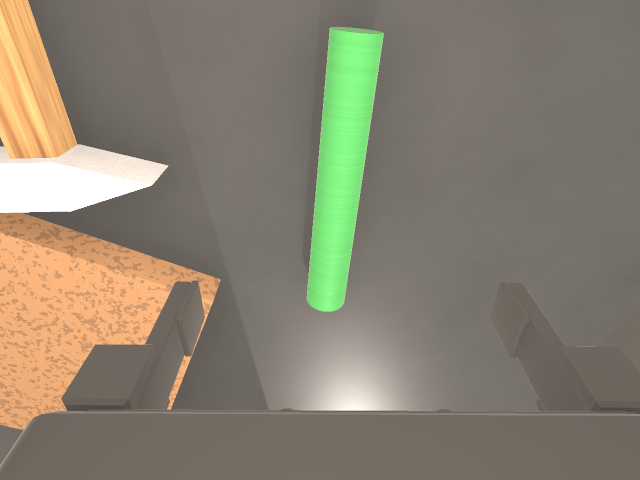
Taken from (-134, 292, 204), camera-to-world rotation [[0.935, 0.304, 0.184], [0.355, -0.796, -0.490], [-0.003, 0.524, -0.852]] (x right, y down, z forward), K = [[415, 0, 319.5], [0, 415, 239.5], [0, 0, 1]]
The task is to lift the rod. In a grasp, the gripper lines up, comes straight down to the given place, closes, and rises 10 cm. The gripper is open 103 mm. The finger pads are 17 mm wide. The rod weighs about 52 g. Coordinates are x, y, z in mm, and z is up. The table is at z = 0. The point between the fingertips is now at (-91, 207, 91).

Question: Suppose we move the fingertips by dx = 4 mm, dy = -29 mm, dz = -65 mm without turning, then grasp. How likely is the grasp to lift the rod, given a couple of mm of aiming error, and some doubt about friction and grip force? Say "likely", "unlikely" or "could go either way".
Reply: unlikely

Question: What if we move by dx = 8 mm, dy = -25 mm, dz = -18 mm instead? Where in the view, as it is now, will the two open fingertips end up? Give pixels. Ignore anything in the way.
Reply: (217, 321) and (462, 322)

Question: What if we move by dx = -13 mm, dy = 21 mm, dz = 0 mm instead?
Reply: (174, 240) and (494, 242)

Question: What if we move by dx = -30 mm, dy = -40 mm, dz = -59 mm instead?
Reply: (154, 265) and (357, 265)

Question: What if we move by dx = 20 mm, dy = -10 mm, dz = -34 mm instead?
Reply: (260, 278) and (492, 279)
